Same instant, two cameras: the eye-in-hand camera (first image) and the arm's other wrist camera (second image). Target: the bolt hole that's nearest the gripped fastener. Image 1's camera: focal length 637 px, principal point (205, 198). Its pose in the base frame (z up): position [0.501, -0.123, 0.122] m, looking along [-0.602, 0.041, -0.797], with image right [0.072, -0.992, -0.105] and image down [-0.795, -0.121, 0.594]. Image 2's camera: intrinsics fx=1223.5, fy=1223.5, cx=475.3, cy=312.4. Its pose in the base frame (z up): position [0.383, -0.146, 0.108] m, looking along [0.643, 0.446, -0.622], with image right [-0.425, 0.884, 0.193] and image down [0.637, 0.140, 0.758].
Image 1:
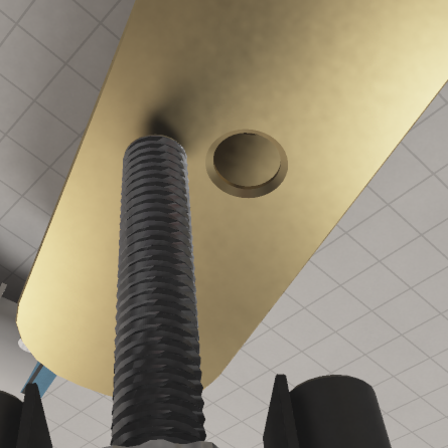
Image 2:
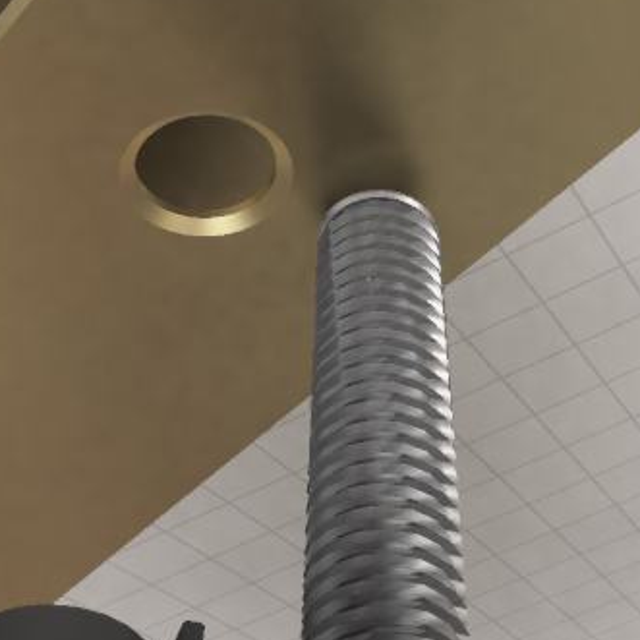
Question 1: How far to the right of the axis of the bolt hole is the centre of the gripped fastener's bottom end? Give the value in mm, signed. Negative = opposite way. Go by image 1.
-14.2
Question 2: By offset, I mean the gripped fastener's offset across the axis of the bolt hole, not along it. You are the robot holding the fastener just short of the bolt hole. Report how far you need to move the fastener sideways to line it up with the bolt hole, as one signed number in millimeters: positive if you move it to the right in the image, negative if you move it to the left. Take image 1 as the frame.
+14.2 mm
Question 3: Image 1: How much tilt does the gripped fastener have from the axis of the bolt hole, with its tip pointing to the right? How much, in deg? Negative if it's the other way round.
-11
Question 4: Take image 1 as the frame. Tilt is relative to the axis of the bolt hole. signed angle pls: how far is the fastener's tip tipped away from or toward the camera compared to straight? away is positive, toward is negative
-4°
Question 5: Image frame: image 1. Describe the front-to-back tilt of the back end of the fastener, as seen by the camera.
Leaning away from the camera
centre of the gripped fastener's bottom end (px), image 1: (154, 158)
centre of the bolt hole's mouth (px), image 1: (246, 164)
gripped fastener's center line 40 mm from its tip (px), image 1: (158, 386)
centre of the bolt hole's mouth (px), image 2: (207, 176)
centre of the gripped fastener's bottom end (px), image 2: (379, 235)
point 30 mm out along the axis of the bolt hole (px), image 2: (235, 514)
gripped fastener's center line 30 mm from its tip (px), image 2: (383, 533)
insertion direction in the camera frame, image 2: [-0.19, -0.76, 0.62]
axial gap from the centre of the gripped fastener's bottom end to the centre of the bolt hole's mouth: 2.2 mm
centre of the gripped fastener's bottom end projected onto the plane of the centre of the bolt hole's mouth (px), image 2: (375, 215)
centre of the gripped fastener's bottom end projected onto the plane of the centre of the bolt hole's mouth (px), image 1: (157, 150)
